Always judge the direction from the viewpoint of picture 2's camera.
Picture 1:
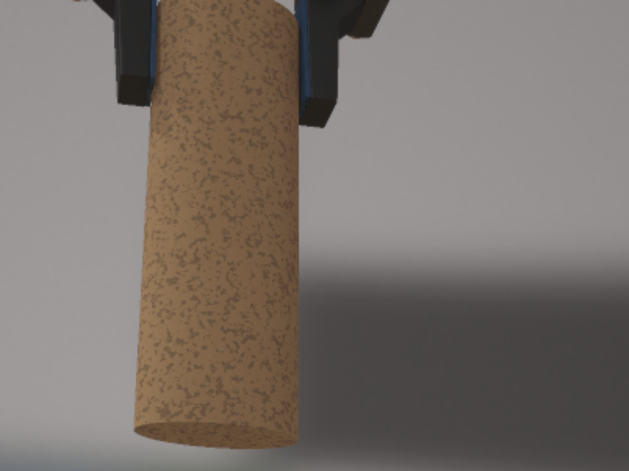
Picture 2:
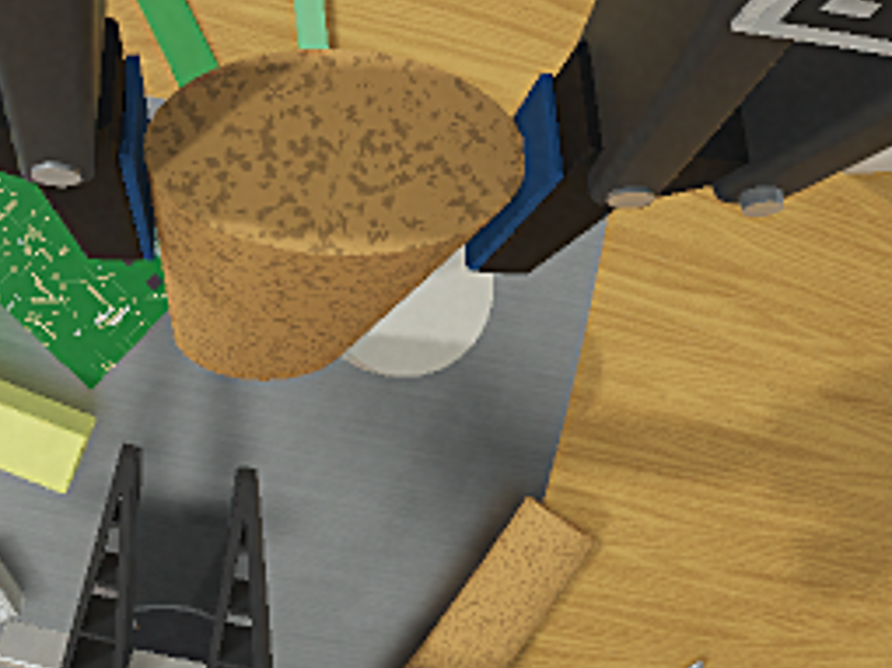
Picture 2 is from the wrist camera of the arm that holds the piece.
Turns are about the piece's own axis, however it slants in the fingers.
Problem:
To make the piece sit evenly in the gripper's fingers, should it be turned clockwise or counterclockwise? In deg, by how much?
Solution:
2° clockwise
